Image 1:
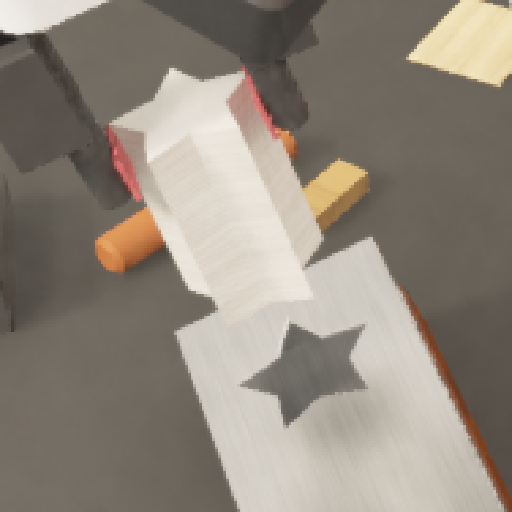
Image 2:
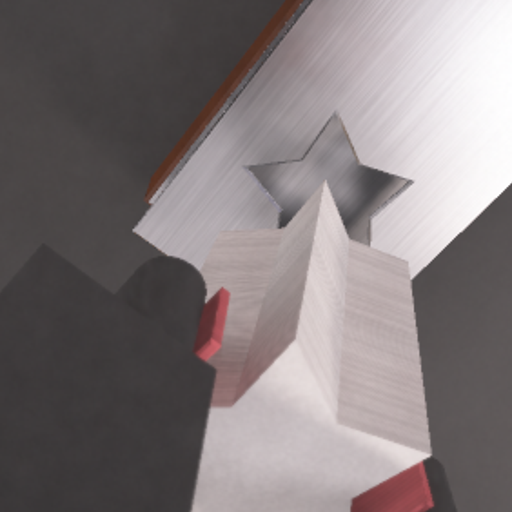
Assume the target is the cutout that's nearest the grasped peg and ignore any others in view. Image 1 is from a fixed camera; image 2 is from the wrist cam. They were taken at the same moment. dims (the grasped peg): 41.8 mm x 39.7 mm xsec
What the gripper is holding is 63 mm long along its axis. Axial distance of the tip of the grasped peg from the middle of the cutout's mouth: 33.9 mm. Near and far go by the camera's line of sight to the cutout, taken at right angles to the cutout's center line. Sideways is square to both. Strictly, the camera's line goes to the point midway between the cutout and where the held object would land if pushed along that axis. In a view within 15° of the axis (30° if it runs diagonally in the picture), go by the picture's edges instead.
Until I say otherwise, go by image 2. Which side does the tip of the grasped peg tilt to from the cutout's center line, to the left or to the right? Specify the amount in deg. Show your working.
Tip at (310, 273)
50 mm back along its center line: (286, 411)
If it were straight, that would be at (319, 407)
The difference has a component of 33.5 px to the left
At about 6.29 px/mm, that's 33.5 / 6.29 = 5.3 mm
Its rear end leans asin(5.3 / 50) = 6° that way, so its tip points to the right
=> 6° right

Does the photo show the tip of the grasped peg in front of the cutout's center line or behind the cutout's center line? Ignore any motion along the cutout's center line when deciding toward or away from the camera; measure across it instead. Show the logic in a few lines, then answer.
Image 2: tip at (310, 273), cutout at (327, 201)
Image 1: tip at (260, 278), cutout at (307, 367)
Let g be the gap along the axis, d the offset away from image 2's camera, and s the offset to the right in image 2
s ≈ -5.8 mm
In image 2 it looks 15.1 mm out along the axis: 0.32 g + 0.94 d + 0.05 s = 15.1
In image 1 it looks 29.3 mm out along the axis: 0.71 g + 0.52 d - 0.47 s = 29.3
Solving: g = 33.9 mm, d = 4.8 mm
=> Behind

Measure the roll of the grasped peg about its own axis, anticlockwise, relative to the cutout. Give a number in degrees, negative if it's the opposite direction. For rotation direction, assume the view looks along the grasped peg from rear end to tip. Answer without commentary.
-3

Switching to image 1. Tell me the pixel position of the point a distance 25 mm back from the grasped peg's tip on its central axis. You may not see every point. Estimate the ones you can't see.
(231, 214)

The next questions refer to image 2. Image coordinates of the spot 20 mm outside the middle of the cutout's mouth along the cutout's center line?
(331, 228)

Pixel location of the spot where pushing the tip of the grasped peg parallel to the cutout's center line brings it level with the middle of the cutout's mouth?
(307, 220)

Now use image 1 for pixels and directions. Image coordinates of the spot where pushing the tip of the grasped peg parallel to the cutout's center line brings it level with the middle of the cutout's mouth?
(303, 350)

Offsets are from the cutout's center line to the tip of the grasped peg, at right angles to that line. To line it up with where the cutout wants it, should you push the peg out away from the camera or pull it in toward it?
Pull in
